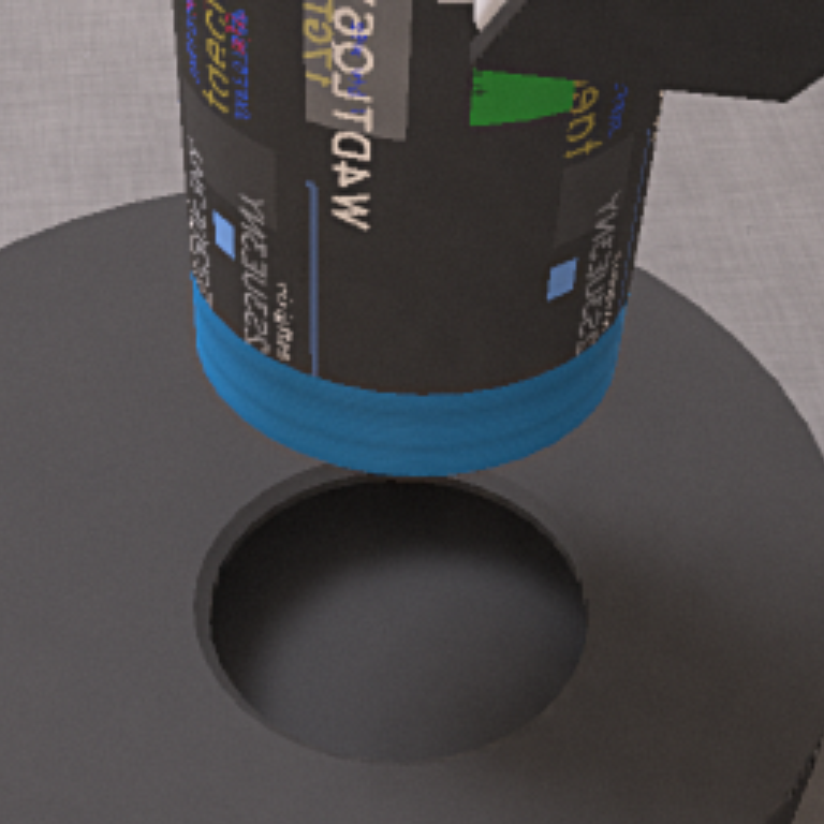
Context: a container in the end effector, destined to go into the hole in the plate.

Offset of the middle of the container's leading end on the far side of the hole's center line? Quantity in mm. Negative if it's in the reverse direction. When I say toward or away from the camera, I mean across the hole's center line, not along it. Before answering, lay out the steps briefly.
Bottom at [407, 344], hole at [399, 599]
Gap along the axis ≈ 42.7 mm
Pushed straight in, it lands at [403, 579]
Its miss has a component of 19.7 px away from the camera
Scale that way ≈ 5.33 px/mm
Offset = 19.7 / 5.33 = 3.7 mm
Answer: 3.7
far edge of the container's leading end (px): [408, 229]
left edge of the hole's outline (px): [208, 595]
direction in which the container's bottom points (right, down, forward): [-0.06, 0.61, 0.79]
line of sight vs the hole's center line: 41°
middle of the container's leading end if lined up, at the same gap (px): [402, 365]
